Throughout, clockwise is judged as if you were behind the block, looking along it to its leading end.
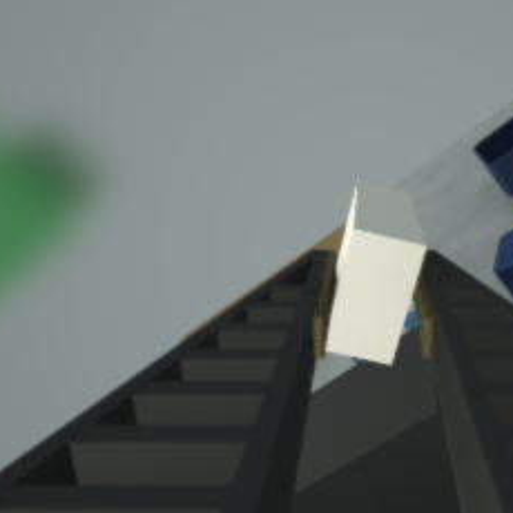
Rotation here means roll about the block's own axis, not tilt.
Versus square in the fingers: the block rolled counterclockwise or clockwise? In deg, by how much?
Clockwise, 14°

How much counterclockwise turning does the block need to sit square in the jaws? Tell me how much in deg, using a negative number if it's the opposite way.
+14
